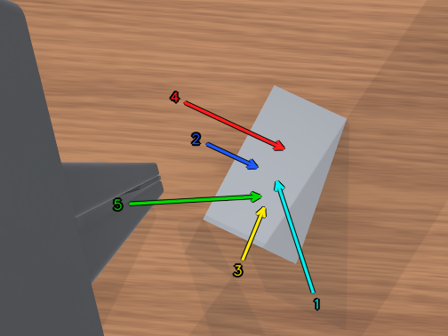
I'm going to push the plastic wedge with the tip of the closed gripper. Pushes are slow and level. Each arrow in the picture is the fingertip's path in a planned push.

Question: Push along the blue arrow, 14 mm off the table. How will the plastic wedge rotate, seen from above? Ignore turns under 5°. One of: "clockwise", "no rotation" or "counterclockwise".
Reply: no rotation
